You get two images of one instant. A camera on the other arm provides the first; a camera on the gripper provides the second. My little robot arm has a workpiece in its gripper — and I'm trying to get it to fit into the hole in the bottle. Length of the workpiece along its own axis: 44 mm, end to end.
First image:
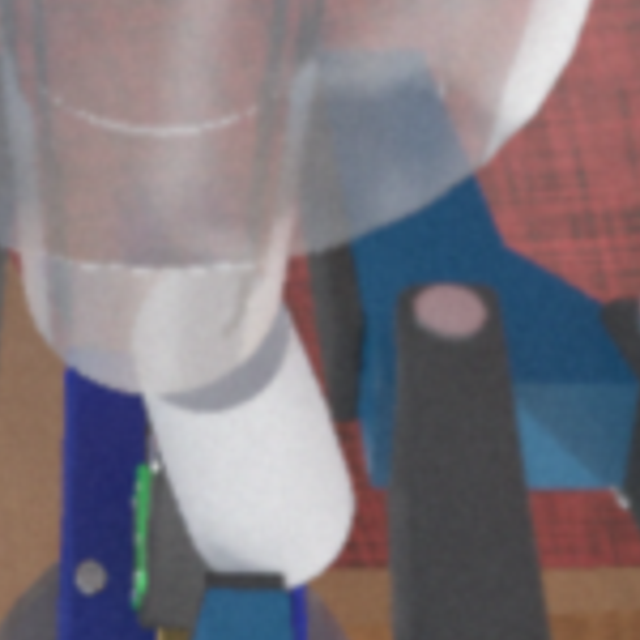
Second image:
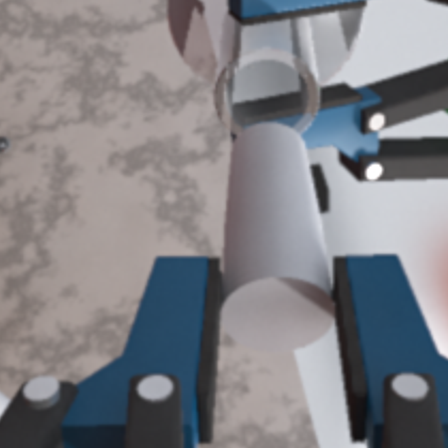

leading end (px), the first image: (210, 335)
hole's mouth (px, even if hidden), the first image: (153, 269)
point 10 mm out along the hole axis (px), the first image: (151, 315)
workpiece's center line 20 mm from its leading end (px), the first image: (239, 418)
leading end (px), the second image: (268, 151)
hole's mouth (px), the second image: (267, 98)
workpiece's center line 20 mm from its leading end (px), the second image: (272, 218)
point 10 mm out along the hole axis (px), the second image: (267, 118)
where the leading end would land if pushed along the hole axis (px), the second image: (267, 121)
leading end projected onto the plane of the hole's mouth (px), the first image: (216, 269)
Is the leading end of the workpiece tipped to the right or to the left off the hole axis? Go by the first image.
left
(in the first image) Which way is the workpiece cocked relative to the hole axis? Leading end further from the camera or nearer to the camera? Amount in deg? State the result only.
0.9 deg further
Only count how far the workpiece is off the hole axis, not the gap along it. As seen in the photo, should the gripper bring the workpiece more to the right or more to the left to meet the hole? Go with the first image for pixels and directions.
It should bring it more to the left.
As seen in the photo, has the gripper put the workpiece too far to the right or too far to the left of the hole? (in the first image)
It has put it too far to the right.
